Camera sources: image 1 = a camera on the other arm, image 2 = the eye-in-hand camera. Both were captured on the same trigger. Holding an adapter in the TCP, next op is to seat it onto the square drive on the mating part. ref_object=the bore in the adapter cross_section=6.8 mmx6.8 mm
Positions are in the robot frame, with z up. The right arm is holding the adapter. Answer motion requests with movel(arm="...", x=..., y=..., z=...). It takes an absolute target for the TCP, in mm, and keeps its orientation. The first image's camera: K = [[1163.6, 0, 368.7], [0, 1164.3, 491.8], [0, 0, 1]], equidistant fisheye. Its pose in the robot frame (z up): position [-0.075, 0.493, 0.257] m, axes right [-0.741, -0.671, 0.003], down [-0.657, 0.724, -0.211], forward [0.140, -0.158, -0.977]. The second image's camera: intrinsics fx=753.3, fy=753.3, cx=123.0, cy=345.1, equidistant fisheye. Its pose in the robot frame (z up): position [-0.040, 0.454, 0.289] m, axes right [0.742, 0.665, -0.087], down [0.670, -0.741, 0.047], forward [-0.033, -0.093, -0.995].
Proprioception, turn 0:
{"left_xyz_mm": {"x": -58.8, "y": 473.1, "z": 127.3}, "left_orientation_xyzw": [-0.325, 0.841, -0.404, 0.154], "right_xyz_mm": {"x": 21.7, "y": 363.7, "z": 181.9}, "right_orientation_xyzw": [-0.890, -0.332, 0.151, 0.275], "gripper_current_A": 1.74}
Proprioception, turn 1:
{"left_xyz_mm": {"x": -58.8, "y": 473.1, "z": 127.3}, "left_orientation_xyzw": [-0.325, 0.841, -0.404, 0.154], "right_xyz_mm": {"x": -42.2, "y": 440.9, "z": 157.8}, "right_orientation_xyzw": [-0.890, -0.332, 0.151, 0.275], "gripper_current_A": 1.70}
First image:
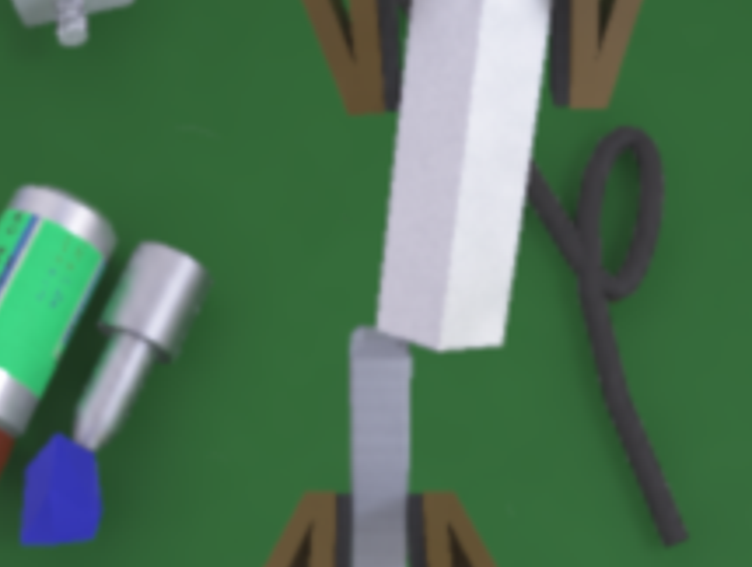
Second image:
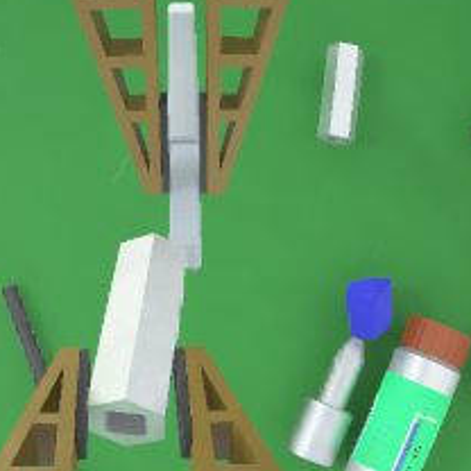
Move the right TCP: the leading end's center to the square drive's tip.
movel(arm="right", x=-37.5, y=444.7, z=154.9)
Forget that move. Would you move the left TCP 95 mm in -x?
movel(arm="left", x=-153.8, y=473.1, z=127.3)
